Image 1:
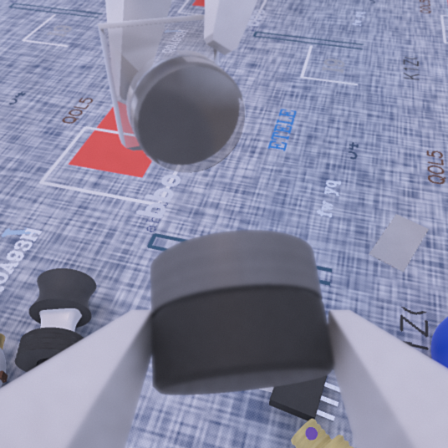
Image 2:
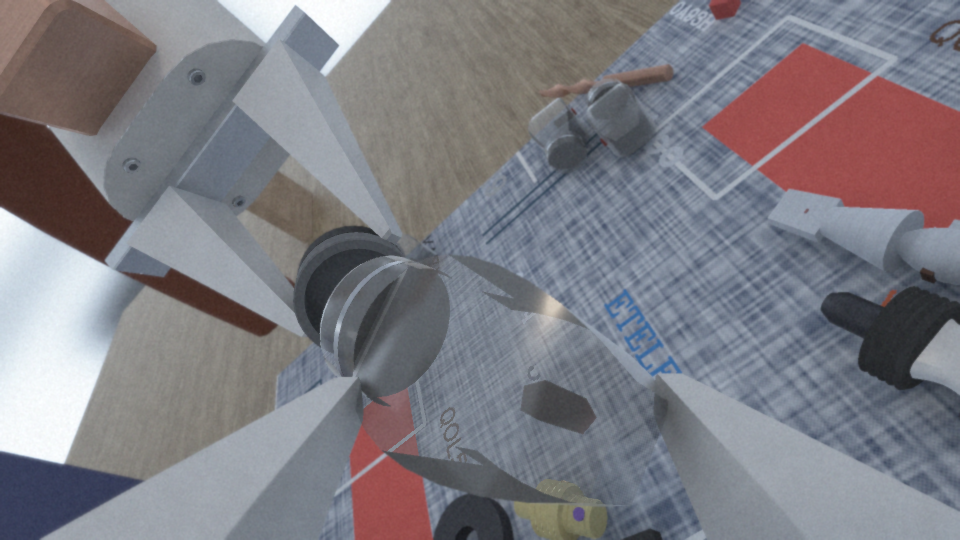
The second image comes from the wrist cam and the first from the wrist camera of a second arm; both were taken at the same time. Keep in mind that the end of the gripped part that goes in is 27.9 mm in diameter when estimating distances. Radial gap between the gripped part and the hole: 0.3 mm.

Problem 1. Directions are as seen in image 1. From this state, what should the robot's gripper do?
Swing the gripped part's tail end 15 deg right and 28 deg toward the camera, pivoting on its leading end. Move the gripped part 5.9 mm right and 2.5 mm away from the camera. Then slide it straight in.
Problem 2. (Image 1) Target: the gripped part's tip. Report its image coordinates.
x=193, y=123
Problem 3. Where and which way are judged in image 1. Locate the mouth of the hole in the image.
x=232, y=263
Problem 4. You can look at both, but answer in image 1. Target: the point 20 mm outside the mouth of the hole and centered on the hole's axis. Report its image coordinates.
x=224, y=182
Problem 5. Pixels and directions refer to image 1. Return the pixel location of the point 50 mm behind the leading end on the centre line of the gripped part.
x=151, y=65
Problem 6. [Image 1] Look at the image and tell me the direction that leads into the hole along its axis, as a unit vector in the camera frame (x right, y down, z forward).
[0.11, 0.90, -0.42]
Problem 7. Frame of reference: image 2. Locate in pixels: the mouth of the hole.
x=359, y=299
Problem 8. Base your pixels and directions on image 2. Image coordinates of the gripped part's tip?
x=377, y=319
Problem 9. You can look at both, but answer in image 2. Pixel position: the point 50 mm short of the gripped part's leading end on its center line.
x=582, y=422
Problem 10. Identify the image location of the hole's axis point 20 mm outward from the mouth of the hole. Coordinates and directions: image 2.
x=364, y=323
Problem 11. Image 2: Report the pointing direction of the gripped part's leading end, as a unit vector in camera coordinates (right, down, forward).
[-0.73, -0.24, 0.64]
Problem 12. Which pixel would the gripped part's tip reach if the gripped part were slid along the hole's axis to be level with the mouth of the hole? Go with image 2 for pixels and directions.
x=364, y=277
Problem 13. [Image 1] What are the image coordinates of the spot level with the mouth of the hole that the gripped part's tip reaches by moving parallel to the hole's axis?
x=204, y=262
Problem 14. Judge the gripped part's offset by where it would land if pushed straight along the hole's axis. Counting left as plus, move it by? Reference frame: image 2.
2.9 mm
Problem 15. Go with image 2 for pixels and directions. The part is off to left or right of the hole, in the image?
Right
